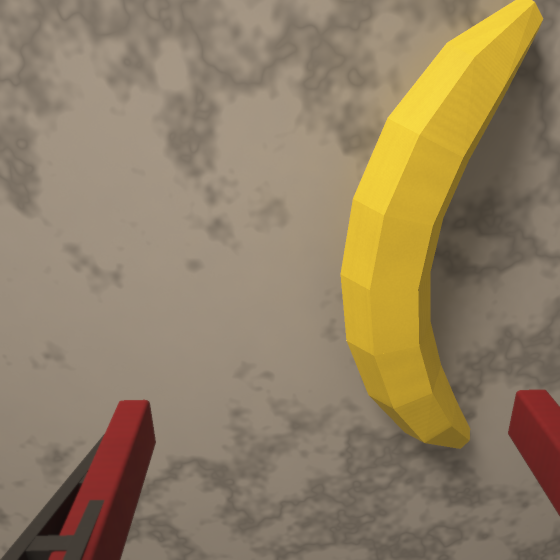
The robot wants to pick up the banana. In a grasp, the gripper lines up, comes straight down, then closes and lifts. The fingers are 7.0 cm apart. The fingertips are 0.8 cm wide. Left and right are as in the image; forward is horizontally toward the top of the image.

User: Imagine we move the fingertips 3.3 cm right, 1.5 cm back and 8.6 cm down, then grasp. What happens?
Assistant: The fingers miss it, and close on air.
